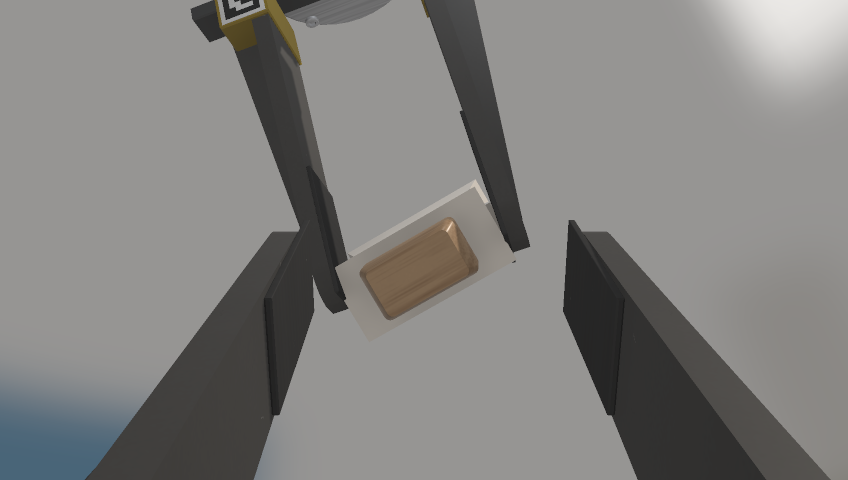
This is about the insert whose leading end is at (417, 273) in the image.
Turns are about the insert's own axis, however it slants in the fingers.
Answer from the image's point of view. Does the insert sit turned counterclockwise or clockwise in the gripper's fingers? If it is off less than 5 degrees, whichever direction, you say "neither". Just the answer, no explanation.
Counterclockwise
